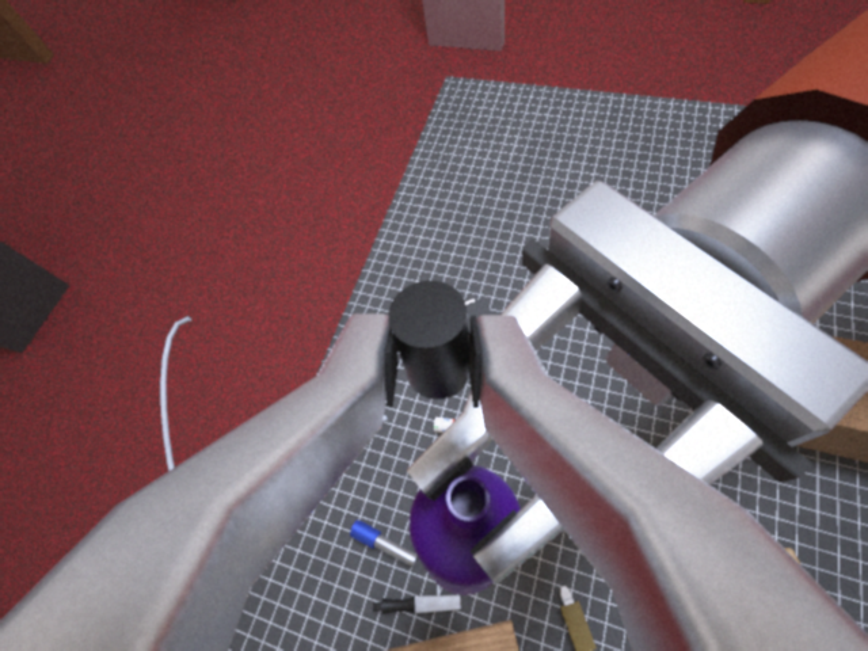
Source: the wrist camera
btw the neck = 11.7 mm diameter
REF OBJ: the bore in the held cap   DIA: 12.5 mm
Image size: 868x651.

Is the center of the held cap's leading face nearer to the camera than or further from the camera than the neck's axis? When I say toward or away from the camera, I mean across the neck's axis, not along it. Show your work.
Leading end at (438, 370), neck at (468, 497)
Gap along the axis ≈ 29.7 mm
Pushed straight on, it lands at (441, 414)
Its miss has a component of 83.0 px further from the camera
Scale that way ≈ 3.61 px/mm
Offset = 83.0 / 3.61 = 23.0 mm
So: further
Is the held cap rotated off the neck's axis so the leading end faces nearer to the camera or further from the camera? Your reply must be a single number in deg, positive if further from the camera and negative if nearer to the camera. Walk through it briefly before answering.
Leading end at (438, 370)
20 mm back along its center line: (430, 327)
If it were straight, that would be at (435, 326)
The difference has a component of 0.1 px nearer to the camera
At about 4.3 px/mm, that's 0.1 / 4.3 = 0.0 mm
Its tail end leans asin(0.0 / 20) = 0° that way
So: 0
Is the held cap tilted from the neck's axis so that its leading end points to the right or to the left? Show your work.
Leading end at (438, 370)
20 mm back along its center line: (430, 327)
If it were straight, that would be at (435, 326)
The difference has a component of 5.3 px to the left
At about 4.99 px/mm, that's 5.3 / 4.99 = 1.1 mm
Its tail end leans asin(1.1 / 20) = 3° that way, so its leading end points to the right
So: right
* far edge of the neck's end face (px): (467, 475)
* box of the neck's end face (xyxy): [446, 475, 490, 521]
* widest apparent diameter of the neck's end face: 46 px
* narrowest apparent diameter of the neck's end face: 44 px
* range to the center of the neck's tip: 13.6 cm
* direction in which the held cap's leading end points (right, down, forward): [0.09, 0.51, 0.86]
